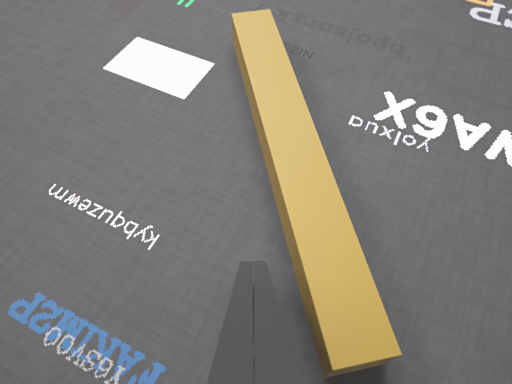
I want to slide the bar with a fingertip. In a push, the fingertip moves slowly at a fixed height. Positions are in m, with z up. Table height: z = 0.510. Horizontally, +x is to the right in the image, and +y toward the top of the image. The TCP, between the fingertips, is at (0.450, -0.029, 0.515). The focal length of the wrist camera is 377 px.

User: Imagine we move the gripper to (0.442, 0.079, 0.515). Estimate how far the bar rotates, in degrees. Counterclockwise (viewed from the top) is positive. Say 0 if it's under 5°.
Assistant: 0

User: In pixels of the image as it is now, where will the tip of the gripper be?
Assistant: (237, 64)
